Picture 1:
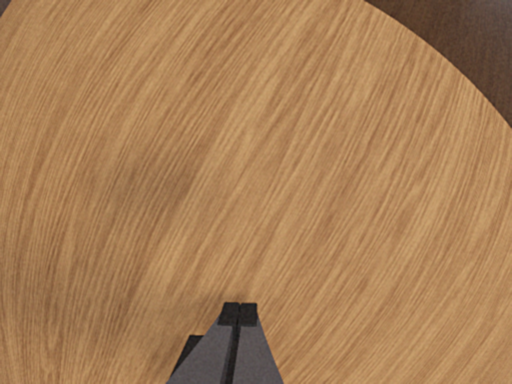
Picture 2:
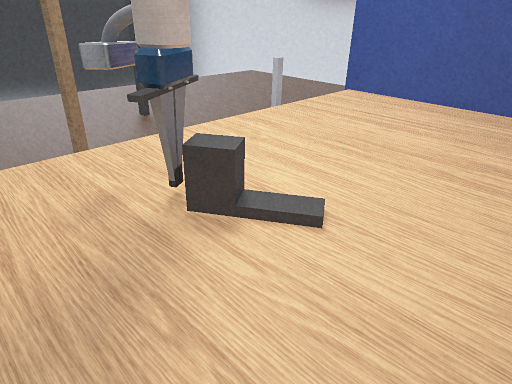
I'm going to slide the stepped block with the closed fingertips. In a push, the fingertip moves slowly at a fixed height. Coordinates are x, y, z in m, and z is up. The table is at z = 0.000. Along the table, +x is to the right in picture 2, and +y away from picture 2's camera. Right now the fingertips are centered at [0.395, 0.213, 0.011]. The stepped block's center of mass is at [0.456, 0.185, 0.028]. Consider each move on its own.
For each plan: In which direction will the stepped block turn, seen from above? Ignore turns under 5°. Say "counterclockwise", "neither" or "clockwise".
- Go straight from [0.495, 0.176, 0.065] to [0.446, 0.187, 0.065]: neither
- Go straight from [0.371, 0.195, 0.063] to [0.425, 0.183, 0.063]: neither
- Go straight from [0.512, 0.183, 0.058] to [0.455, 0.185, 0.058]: neither
